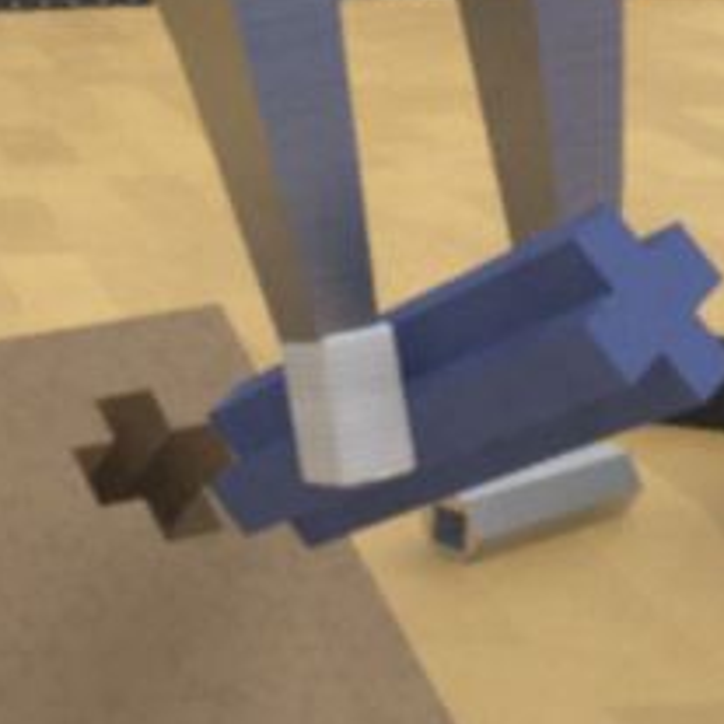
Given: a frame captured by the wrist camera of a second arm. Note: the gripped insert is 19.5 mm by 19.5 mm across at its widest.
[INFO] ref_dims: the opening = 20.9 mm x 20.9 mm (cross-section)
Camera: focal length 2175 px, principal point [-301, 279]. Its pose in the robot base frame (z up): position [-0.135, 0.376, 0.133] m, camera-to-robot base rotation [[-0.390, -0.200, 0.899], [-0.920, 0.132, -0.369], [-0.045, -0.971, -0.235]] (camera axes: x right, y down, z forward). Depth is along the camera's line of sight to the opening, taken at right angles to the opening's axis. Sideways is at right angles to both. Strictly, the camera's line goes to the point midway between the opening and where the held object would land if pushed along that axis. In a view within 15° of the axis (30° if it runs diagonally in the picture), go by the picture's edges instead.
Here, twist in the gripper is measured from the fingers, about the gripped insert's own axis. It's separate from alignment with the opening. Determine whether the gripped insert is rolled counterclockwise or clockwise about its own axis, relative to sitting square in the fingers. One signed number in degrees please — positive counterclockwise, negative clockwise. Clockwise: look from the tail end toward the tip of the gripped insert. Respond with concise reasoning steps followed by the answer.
Across its tip, its midline runs from [222, 399] to [325, 532]
Square in the fingers, that would run from [246, 386] to [301, 546]
So it's rolled about 25° counterclockwise
=> +25
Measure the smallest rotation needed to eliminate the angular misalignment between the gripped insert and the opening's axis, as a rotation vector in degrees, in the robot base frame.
[-4, 17, -4]
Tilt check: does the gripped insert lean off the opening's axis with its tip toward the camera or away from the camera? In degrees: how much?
Away, 5°
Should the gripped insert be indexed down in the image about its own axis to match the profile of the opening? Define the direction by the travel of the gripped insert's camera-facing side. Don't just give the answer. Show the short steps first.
Across its tip, its midline runs from [222, 399] to [325, 532]
Matched to the opening, that would run from [248, 386] to [298, 547]
So it's rolled about 27° down in the image
=> No
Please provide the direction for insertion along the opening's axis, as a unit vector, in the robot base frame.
[0.66, 0.00, -0.75]
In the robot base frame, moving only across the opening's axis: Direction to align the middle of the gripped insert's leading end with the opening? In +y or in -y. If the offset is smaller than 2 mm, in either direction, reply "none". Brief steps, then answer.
Move right ≈ -10.8 mm, along [-0.63, -0.55, -0.55]
Move away from the camera ≈ 0.7 mm, along [0.41, -0.84, 0.36]
y: -10.8 × -0.55 + 0.7 × -0.84 = 5.4 mm
=> +y
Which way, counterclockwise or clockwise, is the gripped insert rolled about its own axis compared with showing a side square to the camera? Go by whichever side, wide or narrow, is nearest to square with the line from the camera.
Counterclockwise
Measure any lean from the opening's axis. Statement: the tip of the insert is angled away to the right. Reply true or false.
false
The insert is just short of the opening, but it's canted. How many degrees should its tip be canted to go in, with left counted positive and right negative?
-18°
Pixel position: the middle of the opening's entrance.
[158, 463]
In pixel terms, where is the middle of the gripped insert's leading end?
[273, 466]
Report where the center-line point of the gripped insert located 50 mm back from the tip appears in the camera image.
[597, 326]
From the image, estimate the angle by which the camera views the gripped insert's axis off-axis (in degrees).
42°
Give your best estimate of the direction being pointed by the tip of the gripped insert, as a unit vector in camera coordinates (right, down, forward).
[-0.40, 0.34, 0.85]
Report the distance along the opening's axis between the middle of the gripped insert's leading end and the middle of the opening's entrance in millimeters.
12.7 mm
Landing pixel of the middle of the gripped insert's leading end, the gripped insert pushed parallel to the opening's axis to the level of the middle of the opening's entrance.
[228, 521]
